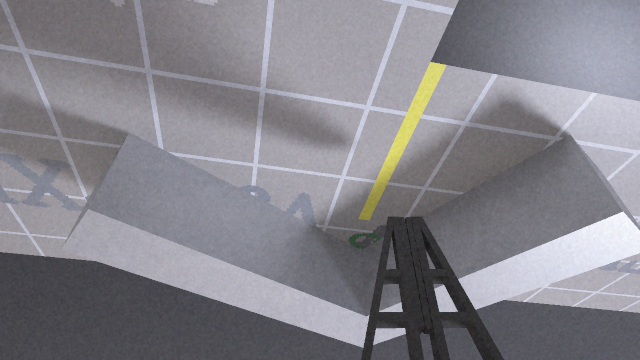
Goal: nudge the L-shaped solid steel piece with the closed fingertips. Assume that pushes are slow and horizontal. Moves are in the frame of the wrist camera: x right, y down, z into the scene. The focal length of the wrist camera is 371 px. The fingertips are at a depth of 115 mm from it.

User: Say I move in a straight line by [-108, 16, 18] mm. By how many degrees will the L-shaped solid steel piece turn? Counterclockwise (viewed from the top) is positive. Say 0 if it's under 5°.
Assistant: 23
